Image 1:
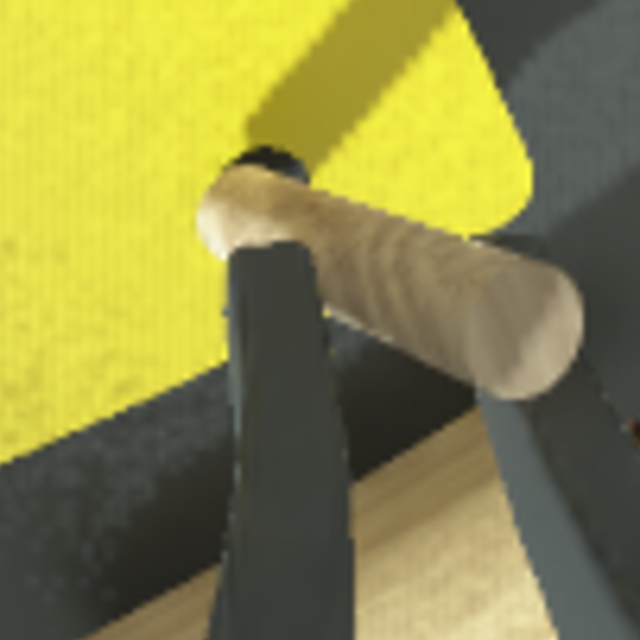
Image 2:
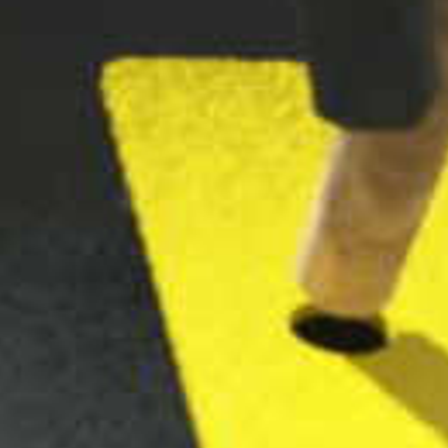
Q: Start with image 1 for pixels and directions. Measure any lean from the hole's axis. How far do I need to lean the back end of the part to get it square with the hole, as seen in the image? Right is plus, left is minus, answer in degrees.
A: -19°
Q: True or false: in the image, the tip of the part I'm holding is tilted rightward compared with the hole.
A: False
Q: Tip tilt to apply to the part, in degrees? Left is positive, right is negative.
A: -19°
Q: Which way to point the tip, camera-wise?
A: Toward the camera.
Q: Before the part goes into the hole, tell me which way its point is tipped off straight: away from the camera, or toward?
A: Away
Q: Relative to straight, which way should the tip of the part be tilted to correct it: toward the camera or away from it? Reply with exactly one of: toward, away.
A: toward
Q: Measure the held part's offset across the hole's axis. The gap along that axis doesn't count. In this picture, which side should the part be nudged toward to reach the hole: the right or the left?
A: It should be nudged toward the right.
